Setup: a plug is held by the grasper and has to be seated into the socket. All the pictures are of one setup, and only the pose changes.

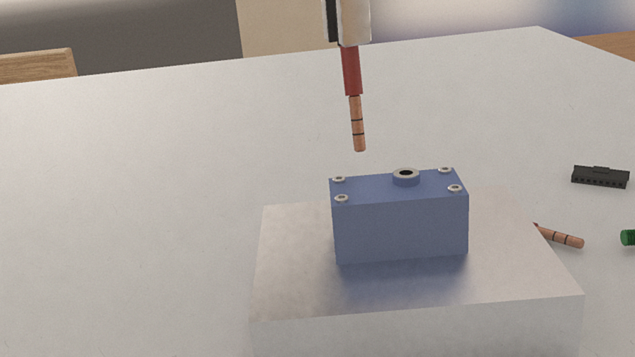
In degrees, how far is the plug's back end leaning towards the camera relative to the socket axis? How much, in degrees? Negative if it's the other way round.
-13
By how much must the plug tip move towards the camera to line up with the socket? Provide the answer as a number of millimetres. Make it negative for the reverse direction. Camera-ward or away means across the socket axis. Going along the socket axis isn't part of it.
14.4
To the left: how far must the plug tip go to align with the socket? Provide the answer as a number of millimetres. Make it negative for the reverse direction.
-23.1
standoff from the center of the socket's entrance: 7.2 mm

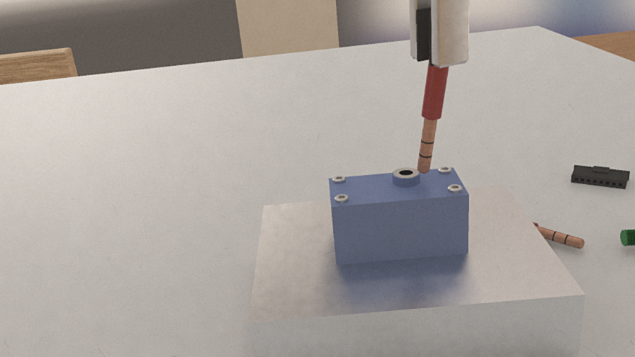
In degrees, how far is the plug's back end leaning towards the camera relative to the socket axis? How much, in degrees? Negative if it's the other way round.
4
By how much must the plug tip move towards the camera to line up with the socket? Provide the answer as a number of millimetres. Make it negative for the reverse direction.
-4.4
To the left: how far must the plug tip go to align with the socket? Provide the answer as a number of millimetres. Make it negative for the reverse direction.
8.5
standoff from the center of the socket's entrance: 2.5 mm

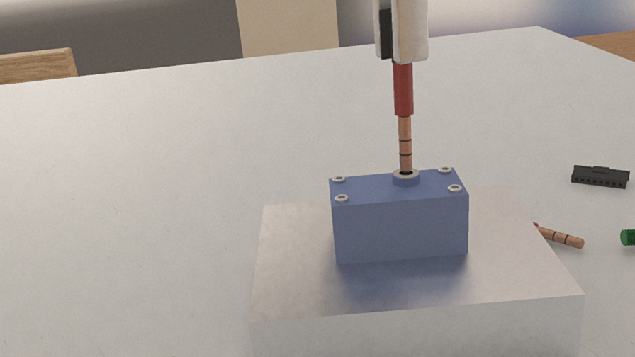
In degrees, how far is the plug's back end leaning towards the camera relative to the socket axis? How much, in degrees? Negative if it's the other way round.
-2
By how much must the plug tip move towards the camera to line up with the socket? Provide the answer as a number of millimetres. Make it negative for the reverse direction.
0.1
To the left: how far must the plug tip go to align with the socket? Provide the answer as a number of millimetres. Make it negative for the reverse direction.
0.1
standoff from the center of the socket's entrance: 1.1 mm

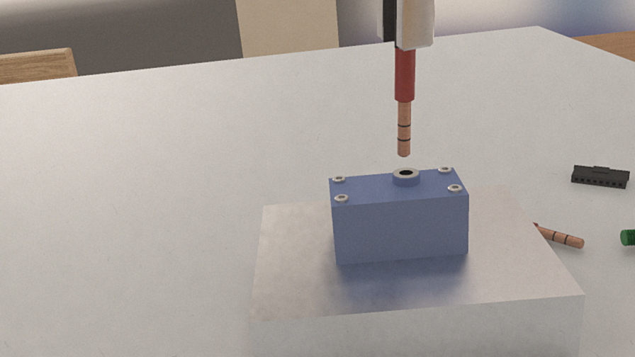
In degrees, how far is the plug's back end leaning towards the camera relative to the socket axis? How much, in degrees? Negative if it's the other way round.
5
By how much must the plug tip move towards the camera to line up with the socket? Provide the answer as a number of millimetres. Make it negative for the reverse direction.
-3.9
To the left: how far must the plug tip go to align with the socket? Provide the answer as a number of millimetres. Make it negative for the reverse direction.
-0.9
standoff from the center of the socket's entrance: 11.2 mm
